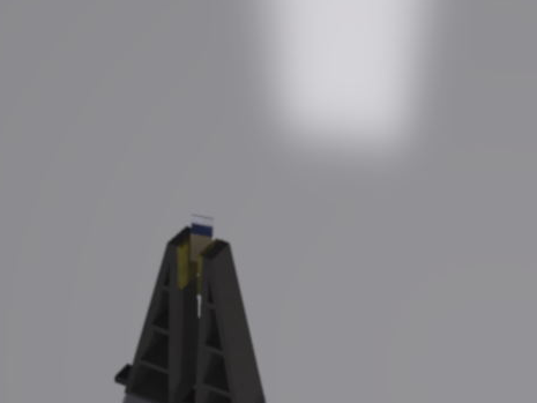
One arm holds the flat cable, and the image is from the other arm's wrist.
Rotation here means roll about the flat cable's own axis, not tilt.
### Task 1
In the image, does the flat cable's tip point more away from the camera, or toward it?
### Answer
Toward
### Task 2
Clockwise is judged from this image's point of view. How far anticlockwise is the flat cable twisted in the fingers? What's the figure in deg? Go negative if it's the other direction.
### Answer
21
